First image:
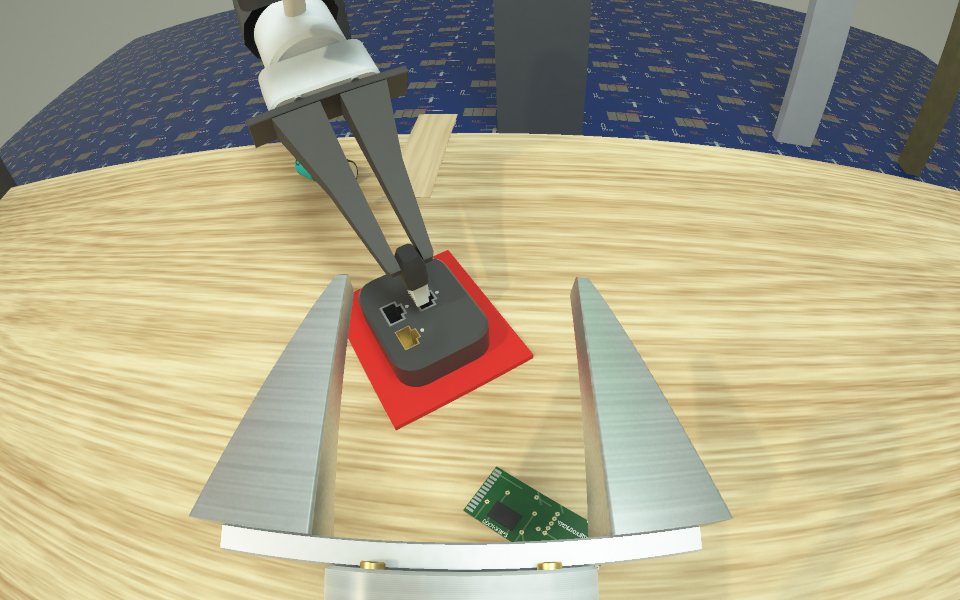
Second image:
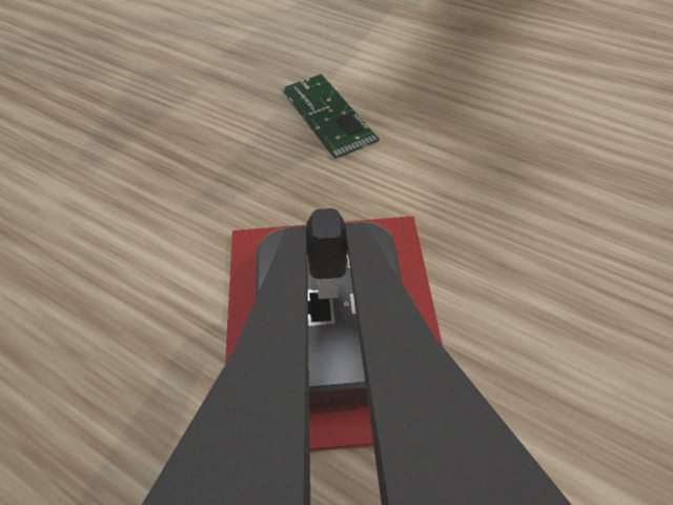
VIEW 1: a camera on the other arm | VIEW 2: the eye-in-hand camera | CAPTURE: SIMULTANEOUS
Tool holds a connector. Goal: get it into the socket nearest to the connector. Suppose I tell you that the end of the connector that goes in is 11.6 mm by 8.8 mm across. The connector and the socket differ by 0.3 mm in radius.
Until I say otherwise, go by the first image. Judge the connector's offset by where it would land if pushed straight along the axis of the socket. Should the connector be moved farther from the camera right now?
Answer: Yes

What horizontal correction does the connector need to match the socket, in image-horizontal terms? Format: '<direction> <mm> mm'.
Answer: right 1.9 mm

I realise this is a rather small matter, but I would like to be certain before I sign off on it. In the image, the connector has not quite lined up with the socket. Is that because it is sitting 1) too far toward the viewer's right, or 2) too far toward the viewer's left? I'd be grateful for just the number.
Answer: 2

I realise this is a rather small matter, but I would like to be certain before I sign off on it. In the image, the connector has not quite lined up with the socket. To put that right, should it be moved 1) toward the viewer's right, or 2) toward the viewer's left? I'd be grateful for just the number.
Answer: 1

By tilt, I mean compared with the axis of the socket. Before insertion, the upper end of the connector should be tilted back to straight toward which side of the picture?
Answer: Right

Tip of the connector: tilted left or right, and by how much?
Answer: Right by 2°
